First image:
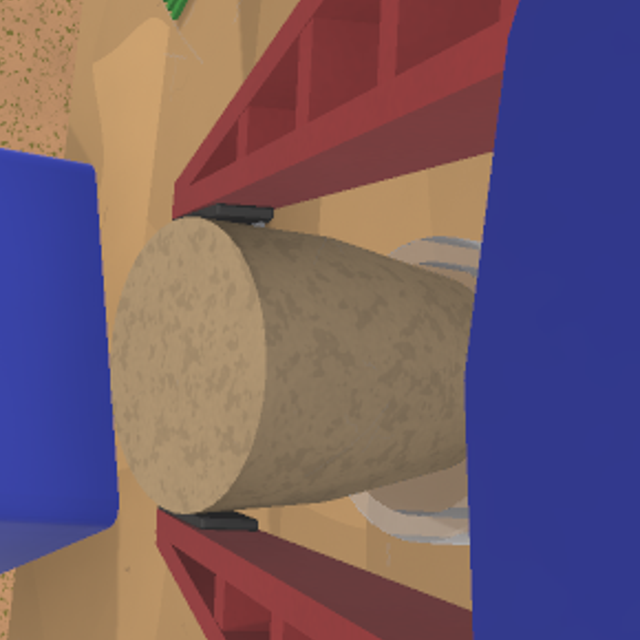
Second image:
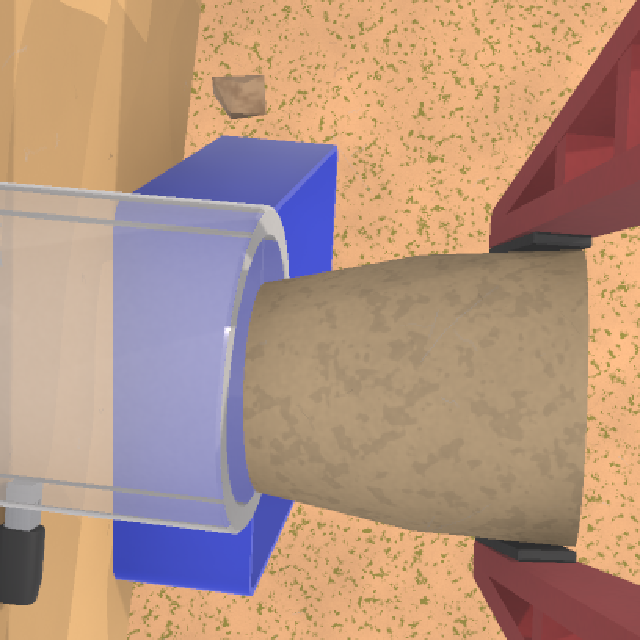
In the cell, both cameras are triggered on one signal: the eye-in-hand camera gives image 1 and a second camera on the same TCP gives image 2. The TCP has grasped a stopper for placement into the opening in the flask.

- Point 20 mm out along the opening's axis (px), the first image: [287, 372]
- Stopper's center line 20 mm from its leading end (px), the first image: [295, 368]

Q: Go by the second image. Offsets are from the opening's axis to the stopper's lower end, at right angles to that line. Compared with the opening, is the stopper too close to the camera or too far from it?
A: Too close

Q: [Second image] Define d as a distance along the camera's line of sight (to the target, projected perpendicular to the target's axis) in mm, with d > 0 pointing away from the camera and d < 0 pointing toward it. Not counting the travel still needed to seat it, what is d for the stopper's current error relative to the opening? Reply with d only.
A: -3
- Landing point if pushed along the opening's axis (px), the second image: [251, 386]
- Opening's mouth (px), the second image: [258, 370]
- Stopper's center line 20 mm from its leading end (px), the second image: [437, 393]

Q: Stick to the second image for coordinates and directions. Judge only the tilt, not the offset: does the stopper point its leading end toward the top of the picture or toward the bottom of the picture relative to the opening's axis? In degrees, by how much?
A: 4° down

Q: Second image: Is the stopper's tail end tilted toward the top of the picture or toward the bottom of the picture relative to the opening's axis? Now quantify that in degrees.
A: 4° up
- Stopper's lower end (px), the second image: [263, 387]
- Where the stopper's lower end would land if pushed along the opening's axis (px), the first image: [438, 373]
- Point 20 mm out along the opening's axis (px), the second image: [427, 388]
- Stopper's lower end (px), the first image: [429, 372]
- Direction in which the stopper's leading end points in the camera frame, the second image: [-0.99, -0.03, 0.12]
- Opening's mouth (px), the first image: [417, 387]
